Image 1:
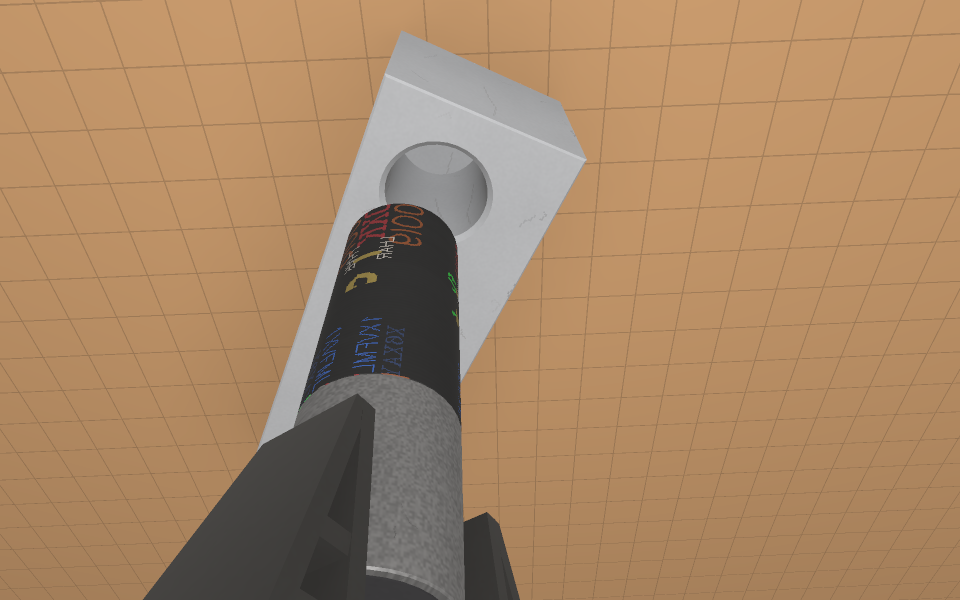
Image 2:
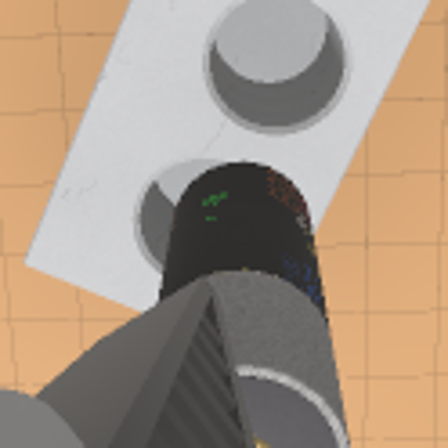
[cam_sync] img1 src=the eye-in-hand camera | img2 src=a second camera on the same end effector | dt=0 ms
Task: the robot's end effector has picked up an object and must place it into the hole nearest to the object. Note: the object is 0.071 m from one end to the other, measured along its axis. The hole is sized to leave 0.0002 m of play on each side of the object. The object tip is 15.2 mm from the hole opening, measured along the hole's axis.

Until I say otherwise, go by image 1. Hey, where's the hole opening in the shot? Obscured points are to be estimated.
(436, 196)
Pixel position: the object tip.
(402, 252)
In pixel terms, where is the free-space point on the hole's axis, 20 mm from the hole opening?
(432, 244)
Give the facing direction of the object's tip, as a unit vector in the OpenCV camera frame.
[-0.04, -0.57, 0.82]
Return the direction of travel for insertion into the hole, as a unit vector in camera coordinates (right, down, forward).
[-0.03, -0.57, 0.82]
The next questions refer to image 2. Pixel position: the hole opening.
(203, 222)
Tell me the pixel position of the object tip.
(241, 227)
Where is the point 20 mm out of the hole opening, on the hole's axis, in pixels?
(201, 265)
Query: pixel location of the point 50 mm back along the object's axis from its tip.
(240, 373)
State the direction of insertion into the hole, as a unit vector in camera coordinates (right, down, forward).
[0.03, -0.33, 0.94]
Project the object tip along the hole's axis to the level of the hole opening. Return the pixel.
(240, 197)
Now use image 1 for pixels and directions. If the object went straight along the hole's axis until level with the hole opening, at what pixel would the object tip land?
(408, 215)
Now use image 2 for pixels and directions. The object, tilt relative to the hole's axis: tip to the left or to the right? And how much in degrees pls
right, 1°
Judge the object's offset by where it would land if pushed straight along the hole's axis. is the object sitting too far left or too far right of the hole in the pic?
too far right
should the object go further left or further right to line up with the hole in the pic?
further left
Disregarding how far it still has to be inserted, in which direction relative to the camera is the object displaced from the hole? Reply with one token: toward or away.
toward
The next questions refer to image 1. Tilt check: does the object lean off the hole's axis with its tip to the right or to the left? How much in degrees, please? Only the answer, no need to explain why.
left, 1°
